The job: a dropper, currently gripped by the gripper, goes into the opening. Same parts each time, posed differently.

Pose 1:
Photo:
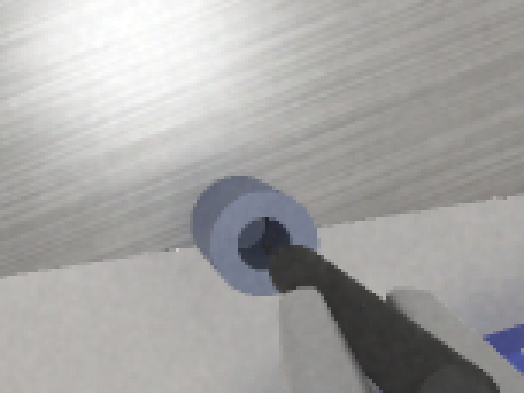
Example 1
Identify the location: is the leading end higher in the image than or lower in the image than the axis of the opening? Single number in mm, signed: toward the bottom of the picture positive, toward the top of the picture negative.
0

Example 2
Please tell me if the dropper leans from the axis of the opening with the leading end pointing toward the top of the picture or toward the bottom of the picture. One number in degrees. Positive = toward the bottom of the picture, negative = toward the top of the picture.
0

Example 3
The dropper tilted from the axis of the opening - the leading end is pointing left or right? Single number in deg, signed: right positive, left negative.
0
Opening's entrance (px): [264, 244]
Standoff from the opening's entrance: 1 mm

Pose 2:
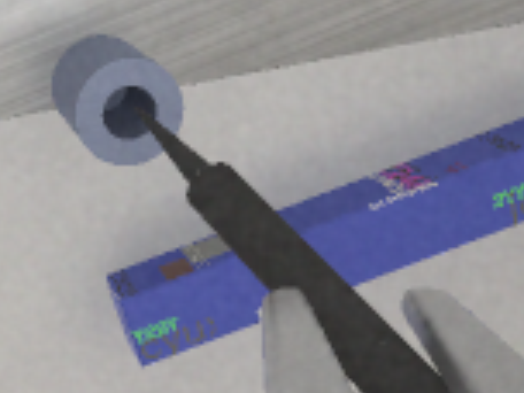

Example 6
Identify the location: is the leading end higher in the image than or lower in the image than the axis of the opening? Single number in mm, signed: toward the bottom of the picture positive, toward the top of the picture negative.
-3

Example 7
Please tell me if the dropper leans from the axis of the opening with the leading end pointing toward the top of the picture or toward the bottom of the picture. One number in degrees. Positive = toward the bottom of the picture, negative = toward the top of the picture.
-19

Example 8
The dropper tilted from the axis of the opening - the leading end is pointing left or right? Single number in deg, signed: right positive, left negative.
-16
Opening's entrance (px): [129, 112]
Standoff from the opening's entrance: 8 mm

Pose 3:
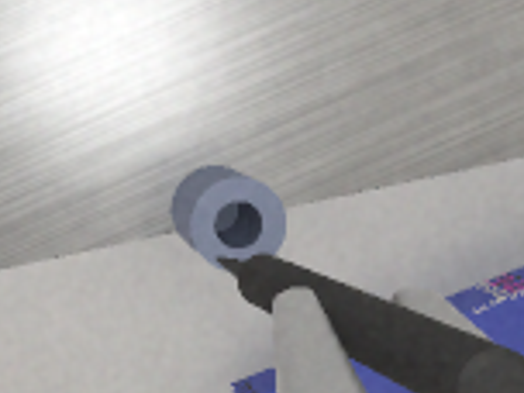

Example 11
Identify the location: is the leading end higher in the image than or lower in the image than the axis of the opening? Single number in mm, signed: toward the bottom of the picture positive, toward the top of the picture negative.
3

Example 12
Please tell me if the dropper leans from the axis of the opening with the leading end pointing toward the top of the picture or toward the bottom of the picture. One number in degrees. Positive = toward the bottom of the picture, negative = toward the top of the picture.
2

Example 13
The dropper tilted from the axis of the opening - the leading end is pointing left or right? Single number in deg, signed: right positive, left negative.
-6
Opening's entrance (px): [238, 224]

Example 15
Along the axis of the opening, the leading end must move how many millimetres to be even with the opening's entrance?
Unclear from this far: probably 4 to 28 mm. A closer look would settle it.

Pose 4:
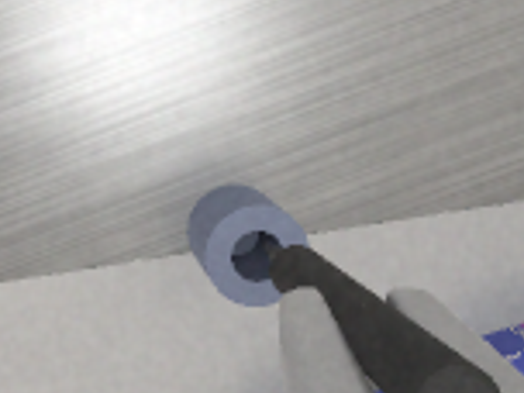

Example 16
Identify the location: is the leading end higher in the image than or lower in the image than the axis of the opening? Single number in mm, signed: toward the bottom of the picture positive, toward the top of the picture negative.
-4

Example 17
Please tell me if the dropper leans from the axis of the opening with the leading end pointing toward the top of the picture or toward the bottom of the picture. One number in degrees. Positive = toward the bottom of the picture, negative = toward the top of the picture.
2

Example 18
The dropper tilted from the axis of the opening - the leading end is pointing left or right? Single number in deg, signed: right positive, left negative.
0
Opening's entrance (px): [257, 256]
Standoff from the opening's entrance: 6 mm

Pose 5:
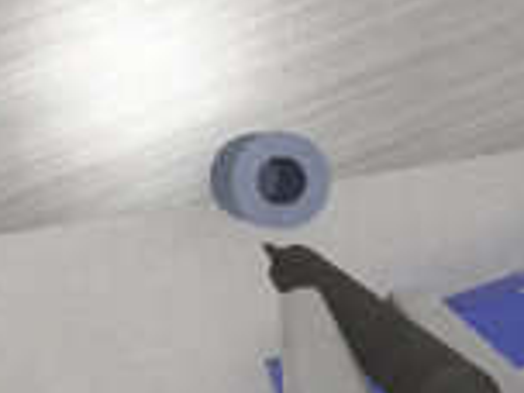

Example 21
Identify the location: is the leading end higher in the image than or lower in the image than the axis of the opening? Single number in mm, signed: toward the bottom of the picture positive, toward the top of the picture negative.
12

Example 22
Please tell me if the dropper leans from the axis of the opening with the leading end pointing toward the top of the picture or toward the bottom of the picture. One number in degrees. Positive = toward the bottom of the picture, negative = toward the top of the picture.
-5

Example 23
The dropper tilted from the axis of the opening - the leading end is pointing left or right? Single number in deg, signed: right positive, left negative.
1
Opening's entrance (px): [281, 180]

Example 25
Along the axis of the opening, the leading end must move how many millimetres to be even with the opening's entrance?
Unclear when looking along the axis: probably 0 to 23 mm. A look from the side would help.

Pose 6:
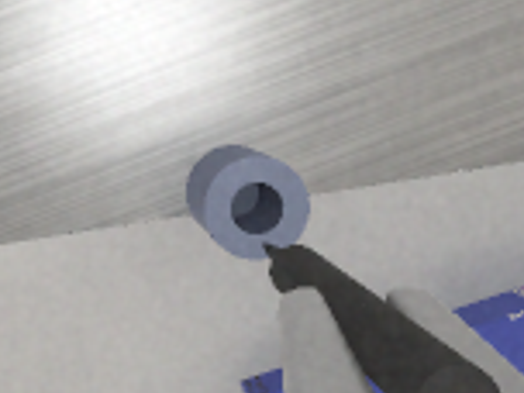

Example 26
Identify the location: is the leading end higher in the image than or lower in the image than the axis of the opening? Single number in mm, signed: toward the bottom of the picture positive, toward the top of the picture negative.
6

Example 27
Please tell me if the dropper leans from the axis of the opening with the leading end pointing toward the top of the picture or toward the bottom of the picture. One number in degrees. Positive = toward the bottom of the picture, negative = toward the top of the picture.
0

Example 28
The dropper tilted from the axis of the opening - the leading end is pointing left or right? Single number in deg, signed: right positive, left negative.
0
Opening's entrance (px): [257, 208]

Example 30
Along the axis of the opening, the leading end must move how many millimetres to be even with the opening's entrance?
Unclear when looking along the axis: probably 0 to 10 mm. A look from the side would help.

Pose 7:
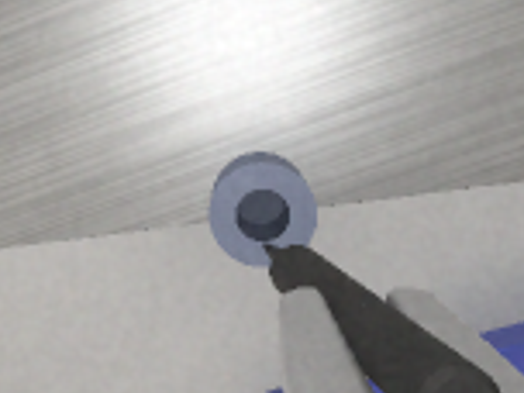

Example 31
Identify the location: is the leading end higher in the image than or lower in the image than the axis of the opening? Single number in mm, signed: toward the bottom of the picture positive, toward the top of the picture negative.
5

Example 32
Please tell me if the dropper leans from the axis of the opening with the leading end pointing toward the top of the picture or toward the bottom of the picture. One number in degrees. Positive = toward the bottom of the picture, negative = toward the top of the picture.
-1

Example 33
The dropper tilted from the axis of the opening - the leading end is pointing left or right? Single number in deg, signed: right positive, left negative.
-11
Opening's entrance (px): [262, 215]

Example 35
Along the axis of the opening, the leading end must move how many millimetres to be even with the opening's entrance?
Unclear when looking along the axis: probably 0 to 8 mm. A look from the side would help.

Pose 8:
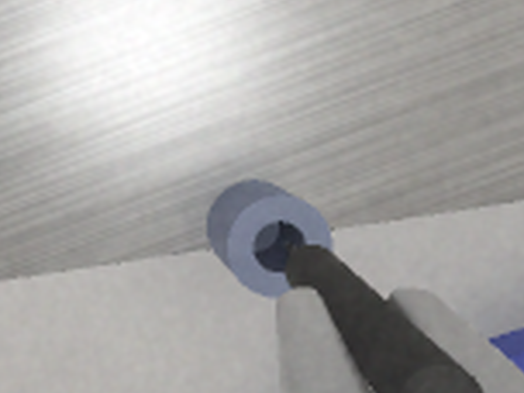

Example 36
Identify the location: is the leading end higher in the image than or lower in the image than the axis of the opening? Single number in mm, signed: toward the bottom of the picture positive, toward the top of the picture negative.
-2

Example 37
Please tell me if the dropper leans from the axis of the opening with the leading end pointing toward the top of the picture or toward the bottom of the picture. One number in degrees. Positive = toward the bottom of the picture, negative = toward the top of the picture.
0

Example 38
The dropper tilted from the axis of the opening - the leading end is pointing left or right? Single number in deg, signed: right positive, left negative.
4
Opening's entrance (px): [279, 247]
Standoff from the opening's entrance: 6 mm
